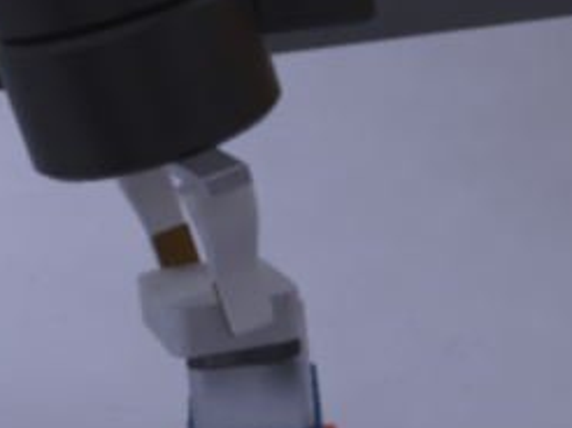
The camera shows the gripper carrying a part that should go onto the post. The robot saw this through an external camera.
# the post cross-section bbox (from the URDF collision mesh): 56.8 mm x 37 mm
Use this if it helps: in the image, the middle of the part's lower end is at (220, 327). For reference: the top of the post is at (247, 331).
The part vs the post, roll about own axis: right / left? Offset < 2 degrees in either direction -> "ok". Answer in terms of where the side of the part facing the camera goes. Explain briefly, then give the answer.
Across its leading end, its midline runs from (156, 338) to (284, 316)
Matched to the post, that would run from (155, 335) to (286, 320)
So it's rolled about 13° right
Final answer: Right
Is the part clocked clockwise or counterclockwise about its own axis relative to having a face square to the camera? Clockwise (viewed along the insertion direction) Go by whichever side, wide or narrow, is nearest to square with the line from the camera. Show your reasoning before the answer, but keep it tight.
Across its leading end, its midline runs from (156, 338) to (284, 316)
Square to the camera, that would run from (155, 335) to (286, 319)
So it's rolled about 11° counterclockwise
Final answer: Counterclockwise
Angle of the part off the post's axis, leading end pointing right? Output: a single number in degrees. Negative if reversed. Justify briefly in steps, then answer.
Leading end at (220, 327)
10 mm back along its center line: (216, 296)
If it were straight, that would be at (217, 297)
The difference has a component of 0.7 px left
At about 3.27 px/mm, that's 0.7 / 3.27 = 0.2 mm
Its tail end leans asin(0.2 / 10) = 1° that way, so its leading end points right
Final answer: 1
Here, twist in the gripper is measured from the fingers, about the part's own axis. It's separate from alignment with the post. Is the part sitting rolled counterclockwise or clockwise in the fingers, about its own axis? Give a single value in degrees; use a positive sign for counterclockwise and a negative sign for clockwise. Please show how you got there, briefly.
Across its leading end, its midline runs from (156, 338) to (284, 316)
Square in the fingers, that would run from (157, 340) to (282, 315)
So it's rolled about 6° clockwise
Final answer: -6
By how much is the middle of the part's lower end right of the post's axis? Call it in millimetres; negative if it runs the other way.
-7.9
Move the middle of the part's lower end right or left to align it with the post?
Right
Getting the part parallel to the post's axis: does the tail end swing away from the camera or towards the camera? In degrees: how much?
Towards, 7 degrees
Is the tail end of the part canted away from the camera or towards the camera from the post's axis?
Away
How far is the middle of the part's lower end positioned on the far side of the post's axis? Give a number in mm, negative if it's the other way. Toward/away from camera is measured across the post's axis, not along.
-4.4
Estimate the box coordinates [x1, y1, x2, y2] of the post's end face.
[185, 295, 309, 372]
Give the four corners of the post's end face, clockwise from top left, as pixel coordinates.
(189, 305), (303, 295), (309, 360), (185, 372)
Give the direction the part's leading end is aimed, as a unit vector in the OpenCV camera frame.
[0.09, 0.96, 0.27]
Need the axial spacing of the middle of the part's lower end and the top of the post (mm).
4.0 mm
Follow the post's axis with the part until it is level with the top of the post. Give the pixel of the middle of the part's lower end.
(222, 339)
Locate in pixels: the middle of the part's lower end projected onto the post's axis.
(245, 320)
